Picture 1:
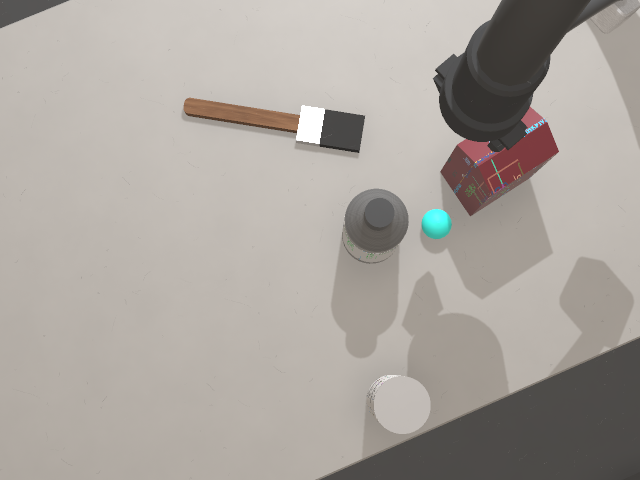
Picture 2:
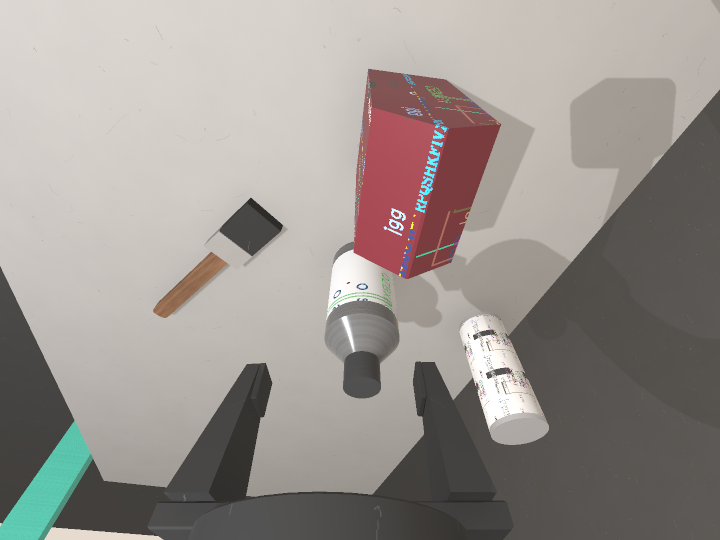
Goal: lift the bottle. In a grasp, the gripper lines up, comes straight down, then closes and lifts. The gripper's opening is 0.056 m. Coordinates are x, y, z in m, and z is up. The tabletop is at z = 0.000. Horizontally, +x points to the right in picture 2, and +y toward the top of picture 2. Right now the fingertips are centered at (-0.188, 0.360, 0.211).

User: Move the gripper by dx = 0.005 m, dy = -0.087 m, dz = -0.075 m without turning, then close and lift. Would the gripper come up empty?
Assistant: Yes.

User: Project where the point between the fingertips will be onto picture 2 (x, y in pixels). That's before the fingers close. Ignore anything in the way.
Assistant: (358, 354)

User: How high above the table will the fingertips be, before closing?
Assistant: 0.135 m

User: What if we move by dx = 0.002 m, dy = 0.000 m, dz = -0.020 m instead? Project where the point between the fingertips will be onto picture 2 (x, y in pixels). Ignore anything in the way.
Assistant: (348, 331)

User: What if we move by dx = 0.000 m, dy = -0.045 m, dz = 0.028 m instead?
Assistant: (341, 497)

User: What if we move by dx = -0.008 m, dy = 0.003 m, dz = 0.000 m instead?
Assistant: (319, 367)

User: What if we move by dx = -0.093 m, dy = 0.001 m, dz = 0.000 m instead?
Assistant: (100, 369)

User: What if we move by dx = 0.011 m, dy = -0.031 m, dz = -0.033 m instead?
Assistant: (366, 353)

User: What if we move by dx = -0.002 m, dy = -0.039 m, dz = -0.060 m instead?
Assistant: (346, 324)

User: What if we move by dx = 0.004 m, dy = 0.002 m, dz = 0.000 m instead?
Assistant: (352, 369)

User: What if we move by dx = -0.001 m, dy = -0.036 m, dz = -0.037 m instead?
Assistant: (345, 353)
